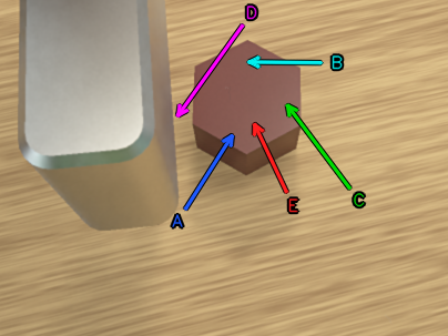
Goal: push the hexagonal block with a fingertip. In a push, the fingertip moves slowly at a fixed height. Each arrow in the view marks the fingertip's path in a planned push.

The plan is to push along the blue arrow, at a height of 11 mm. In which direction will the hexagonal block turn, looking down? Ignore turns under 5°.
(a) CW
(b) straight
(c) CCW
b
